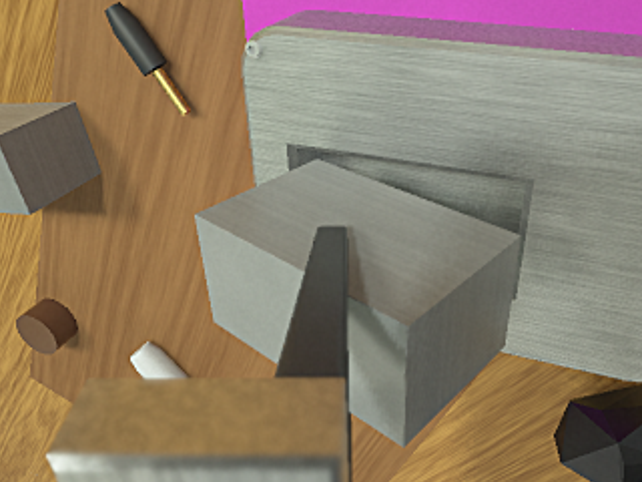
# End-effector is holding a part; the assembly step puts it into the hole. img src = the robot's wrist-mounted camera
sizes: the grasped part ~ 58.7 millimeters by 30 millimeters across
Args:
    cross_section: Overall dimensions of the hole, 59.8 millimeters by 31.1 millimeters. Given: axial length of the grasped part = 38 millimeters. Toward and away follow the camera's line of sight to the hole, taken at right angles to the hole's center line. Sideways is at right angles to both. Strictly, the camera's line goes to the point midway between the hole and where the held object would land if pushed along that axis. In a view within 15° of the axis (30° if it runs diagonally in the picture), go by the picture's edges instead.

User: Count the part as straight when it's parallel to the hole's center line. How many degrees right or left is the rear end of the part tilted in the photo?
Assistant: 18° left.
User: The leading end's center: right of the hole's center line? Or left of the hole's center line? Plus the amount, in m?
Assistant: 0.0045 m right
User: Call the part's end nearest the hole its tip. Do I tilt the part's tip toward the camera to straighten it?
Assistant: No.
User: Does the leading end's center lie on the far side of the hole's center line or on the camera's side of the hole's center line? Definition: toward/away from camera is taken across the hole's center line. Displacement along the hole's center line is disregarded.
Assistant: camera's side
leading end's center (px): [406, 247]
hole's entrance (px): [401, 221]
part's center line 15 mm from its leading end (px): [366, 274]
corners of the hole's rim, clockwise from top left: [293, 151], [524, 185], [509, 293], [301, 251]
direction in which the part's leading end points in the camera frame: [0.65, -0.41, 0.64]
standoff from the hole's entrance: 0.0114 m
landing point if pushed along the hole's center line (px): [419, 225]
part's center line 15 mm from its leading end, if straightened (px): [386, 280]
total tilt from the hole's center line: 21°
